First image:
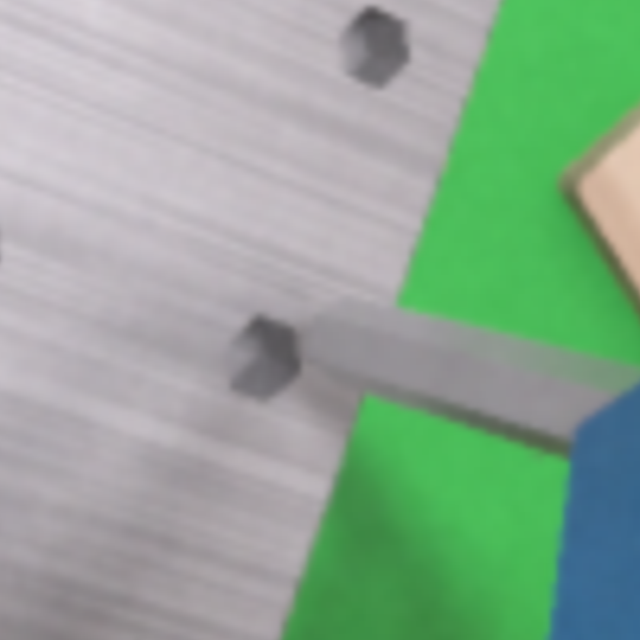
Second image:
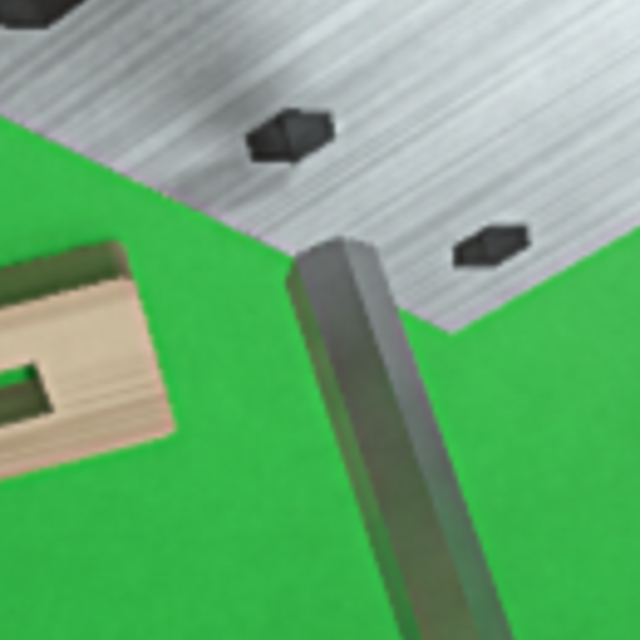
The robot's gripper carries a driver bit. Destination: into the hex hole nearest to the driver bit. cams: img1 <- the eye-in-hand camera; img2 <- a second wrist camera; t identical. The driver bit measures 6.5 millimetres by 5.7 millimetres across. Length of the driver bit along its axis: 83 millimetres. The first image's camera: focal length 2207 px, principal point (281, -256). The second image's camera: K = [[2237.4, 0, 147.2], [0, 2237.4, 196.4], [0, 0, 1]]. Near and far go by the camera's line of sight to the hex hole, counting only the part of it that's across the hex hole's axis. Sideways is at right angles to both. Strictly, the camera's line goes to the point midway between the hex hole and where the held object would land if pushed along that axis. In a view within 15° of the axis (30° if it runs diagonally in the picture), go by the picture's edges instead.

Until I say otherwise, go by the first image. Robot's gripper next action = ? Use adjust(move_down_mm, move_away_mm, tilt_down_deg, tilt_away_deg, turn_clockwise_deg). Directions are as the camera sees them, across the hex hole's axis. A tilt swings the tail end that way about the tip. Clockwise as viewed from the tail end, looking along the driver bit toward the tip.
adjust(3.7, -1.7, 3, 0, -20)
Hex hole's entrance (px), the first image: (263, 358)
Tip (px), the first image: (341, 339)
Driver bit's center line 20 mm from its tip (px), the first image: (475, 377)
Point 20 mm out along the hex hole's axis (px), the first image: (378, 412)
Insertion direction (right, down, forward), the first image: [-0.41, 0.06, 0.91]
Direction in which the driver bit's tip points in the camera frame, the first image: [-0.42, 0.11, 0.90]
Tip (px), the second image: (327, 258)
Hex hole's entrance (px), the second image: (290, 136)
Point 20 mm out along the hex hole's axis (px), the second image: (370, 395)
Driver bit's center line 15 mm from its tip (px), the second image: (395, 458)
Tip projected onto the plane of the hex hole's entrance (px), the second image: (299, 167)
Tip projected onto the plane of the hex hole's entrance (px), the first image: (300, 321)

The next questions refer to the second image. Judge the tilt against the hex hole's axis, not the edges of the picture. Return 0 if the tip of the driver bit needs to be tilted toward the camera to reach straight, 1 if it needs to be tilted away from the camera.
1

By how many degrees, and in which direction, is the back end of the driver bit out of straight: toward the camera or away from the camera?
3°, away from the camera
